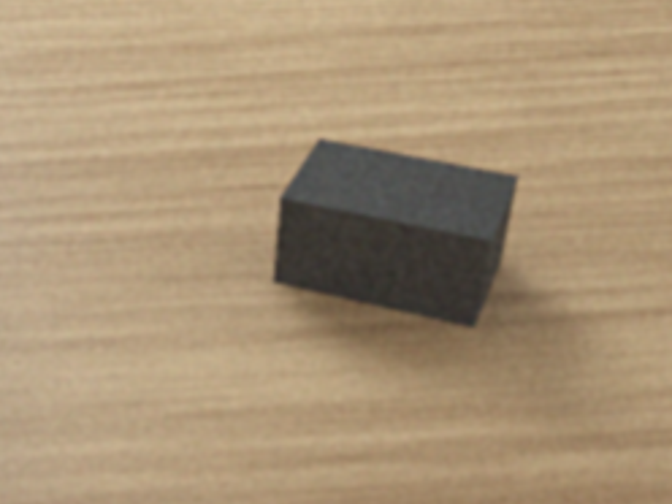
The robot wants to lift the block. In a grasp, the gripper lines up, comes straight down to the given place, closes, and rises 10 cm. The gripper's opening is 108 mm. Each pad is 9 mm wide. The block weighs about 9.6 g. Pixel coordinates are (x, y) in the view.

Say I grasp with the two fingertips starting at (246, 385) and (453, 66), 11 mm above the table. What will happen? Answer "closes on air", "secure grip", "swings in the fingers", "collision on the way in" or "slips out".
secure grip
